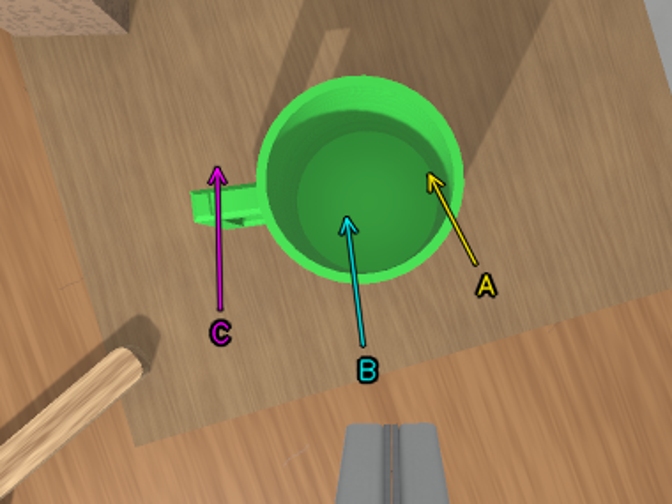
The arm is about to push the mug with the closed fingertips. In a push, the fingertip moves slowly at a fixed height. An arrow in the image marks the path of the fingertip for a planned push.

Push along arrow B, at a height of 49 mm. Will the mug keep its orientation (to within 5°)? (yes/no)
yes
